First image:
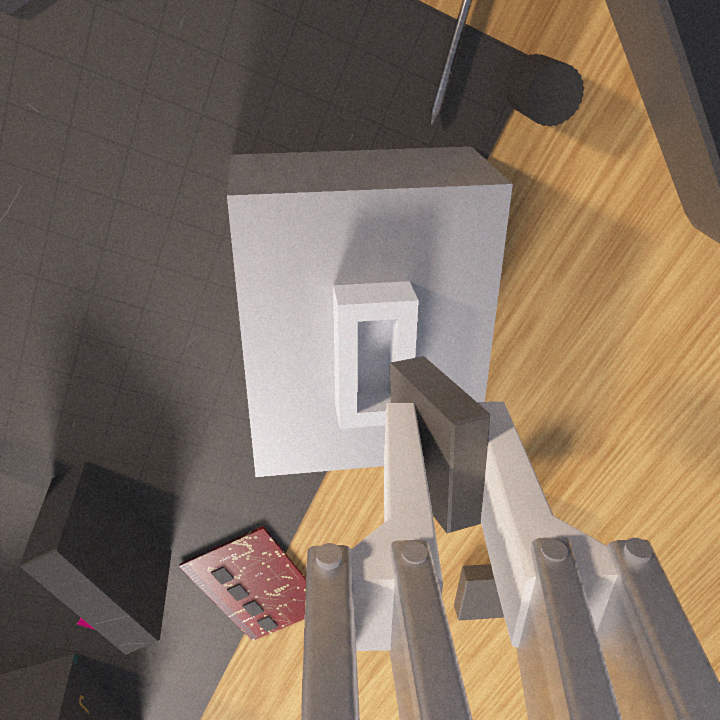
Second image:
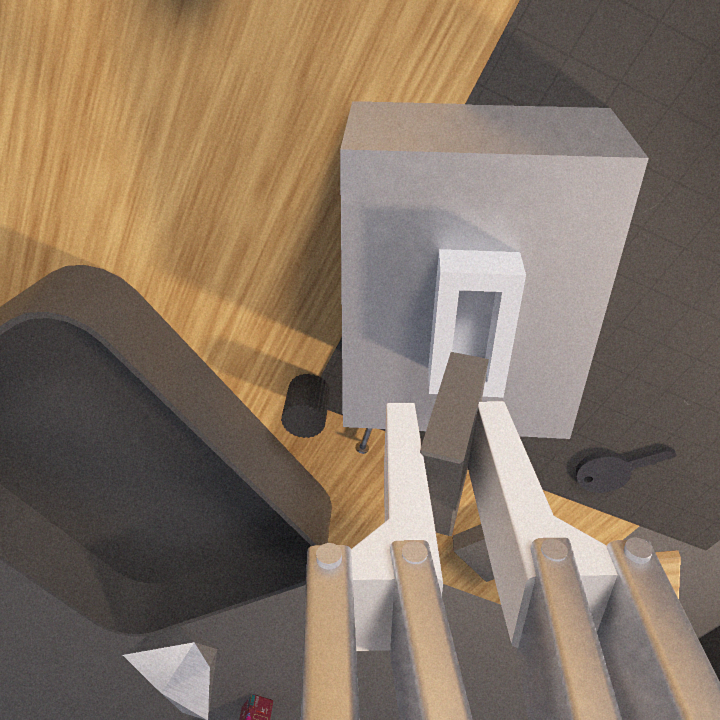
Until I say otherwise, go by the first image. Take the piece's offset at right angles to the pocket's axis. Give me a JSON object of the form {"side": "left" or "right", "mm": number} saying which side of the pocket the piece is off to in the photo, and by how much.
{"side": "right", "mm": 4.2}
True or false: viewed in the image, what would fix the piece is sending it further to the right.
False
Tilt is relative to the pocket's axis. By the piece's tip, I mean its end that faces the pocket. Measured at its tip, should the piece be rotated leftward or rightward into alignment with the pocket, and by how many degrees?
Rightward, 15°
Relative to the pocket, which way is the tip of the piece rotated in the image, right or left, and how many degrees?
Left, 15 degrees
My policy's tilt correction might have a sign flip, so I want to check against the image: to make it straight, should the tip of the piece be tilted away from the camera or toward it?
The tip should be tilted toward the camera.
